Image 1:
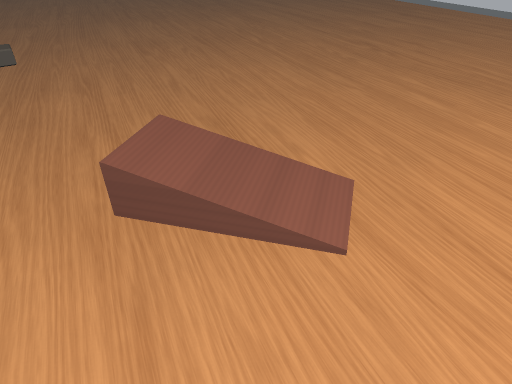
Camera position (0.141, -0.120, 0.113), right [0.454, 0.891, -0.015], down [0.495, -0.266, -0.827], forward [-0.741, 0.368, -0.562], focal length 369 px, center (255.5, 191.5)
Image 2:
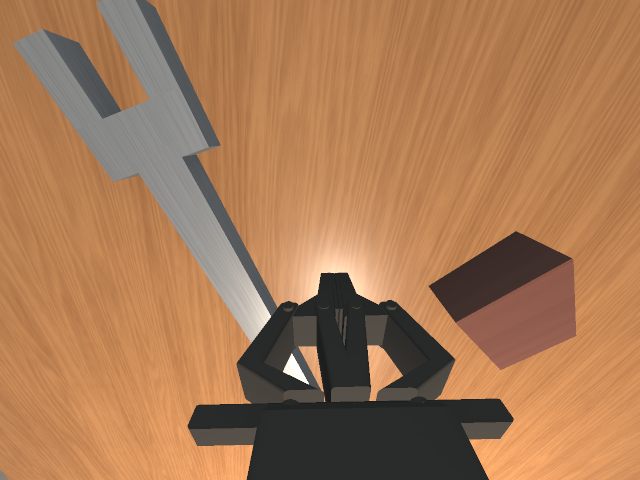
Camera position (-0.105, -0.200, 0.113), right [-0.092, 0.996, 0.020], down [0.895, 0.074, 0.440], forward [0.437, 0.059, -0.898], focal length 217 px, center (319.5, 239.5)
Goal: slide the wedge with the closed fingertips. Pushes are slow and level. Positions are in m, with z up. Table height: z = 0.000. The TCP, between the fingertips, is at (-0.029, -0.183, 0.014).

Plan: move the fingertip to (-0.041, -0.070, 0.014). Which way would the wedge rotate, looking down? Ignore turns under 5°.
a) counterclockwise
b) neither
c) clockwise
c
